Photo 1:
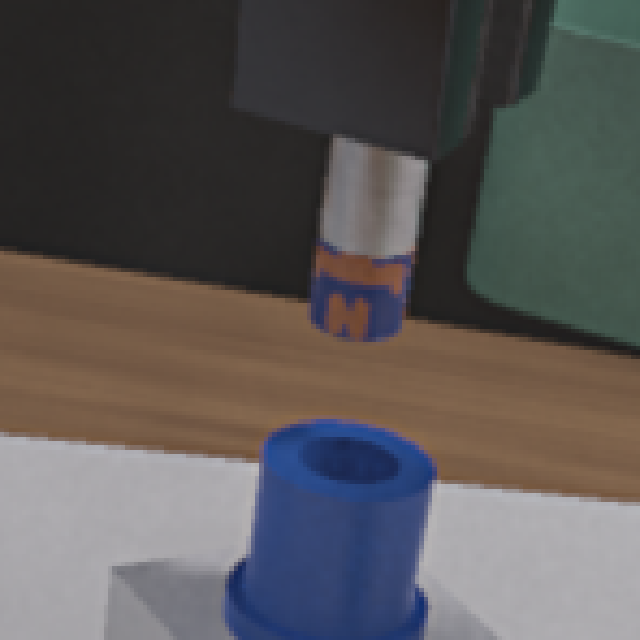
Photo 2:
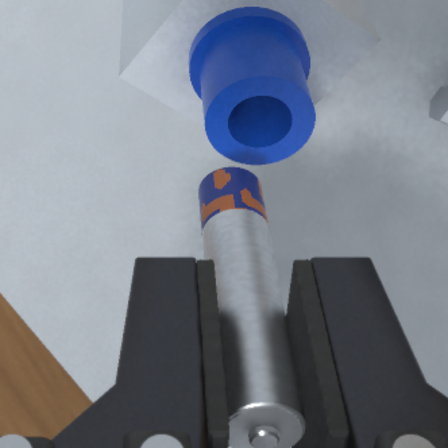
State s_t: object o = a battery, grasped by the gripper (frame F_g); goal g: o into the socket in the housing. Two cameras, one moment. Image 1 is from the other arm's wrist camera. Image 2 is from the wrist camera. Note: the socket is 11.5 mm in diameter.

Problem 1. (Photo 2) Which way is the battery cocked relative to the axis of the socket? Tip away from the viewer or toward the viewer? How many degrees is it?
0°

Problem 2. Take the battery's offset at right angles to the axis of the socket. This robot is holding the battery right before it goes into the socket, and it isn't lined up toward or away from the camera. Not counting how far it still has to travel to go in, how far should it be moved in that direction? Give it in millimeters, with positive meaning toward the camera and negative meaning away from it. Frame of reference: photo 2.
+3.0 mm

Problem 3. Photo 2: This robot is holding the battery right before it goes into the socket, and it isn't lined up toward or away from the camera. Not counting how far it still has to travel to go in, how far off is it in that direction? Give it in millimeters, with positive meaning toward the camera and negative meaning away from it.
-3.0 mm
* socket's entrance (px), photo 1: (349, 459)
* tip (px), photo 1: (354, 323)
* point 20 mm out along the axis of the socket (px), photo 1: (376, 295)
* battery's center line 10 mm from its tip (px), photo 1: (367, 240)
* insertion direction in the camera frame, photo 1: [-0.12, 0.86, 0.50]
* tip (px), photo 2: (229, 189)
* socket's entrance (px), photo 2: (260, 122)
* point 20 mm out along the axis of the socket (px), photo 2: (274, 198)
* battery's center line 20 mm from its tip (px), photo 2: (242, 281)
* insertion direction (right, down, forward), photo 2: [0.00, -0.54, 0.84]
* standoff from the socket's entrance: 13.1 mm
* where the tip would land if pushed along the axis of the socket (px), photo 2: (223, 141)
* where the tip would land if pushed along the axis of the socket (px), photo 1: (337, 429)
